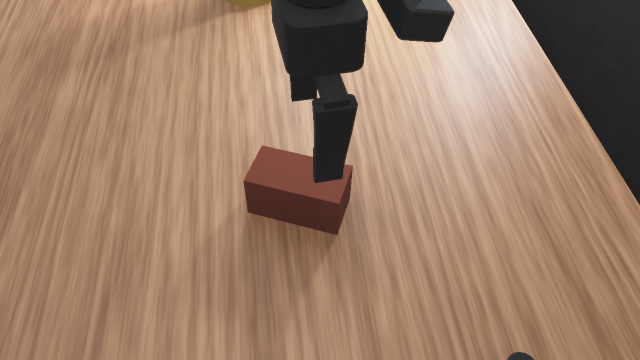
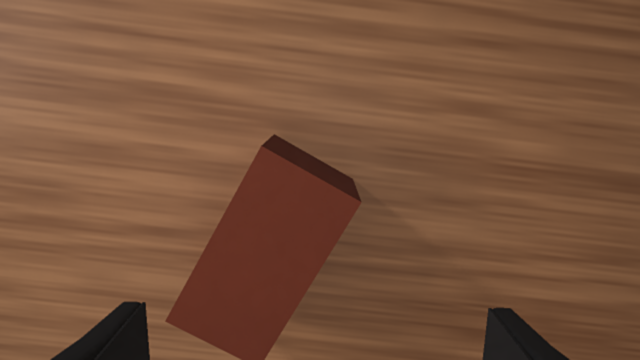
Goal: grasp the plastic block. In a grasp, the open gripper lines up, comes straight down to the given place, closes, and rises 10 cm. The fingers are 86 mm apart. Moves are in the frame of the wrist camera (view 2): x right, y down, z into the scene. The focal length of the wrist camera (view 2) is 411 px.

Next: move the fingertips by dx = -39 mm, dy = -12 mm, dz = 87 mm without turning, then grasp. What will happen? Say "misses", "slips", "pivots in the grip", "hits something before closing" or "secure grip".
hits something before closing

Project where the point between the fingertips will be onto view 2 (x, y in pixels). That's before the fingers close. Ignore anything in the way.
(234, 243)
